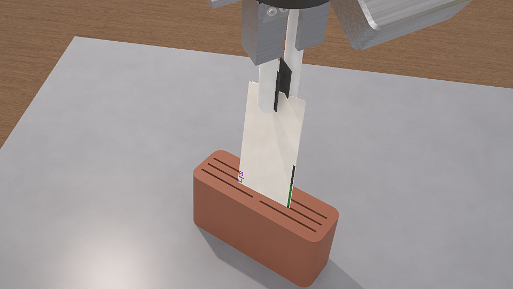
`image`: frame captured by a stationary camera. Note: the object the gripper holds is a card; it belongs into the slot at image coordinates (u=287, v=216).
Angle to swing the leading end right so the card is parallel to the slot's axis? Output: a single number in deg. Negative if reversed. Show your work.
Leading end at [262, 194]
50 mm back along its center line: [270, 135]
If it were straight, that would be at [268, 147]
The difference has a component of 0.5 px right
At about 1.34 px/mm, that's 0.5 / 1.34 = 0.4 mm
Its back end leans asin(0.4 / 50) = 0° that way
So: 0
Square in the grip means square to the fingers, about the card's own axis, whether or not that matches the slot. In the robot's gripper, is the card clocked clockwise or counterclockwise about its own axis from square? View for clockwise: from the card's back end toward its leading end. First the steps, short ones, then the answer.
Across its leading end, its midline runs from [239, 182] to [287, 207]
Square in the fingers, that would run from [249, 180] to [277, 210]
So it's rolled about 23° counterclockwise
So: counterclockwise
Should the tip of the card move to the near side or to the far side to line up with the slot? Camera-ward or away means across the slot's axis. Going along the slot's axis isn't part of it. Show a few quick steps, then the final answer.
Leading end at [262, 194], slot at [287, 216]
Gap along the axis ≈ 26.9 mm
Pushed straight in, it lands at [260, 217]
Its miss has a component of 4.8 px to the near side
Scale that way ≈ 0.92 px/mm
Offset = 4.8 / 0.92 = 5.2 mm
So: far side
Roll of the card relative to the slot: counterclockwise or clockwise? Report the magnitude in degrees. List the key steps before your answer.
Across its leading end, its midline runs from [239, 182] to [287, 207]
Matched to the slot, that would run from [236, 184] to [291, 205]
So it's rolled about 9° clockwise
So: clockwise, 9°
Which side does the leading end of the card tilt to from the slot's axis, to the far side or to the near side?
near side
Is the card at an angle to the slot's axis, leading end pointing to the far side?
no
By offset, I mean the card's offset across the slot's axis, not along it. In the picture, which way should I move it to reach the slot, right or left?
right
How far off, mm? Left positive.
21.9 mm
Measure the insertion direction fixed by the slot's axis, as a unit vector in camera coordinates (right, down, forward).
[-0.07, 0.74, 0.67]
